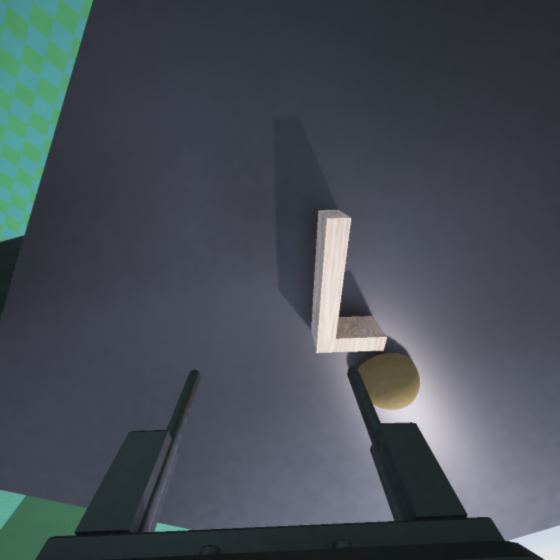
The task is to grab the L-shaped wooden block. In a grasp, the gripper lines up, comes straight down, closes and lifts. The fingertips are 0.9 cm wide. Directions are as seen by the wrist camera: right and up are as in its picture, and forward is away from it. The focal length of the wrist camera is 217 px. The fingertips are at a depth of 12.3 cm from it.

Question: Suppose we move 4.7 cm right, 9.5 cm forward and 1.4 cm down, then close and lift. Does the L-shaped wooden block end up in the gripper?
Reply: No.
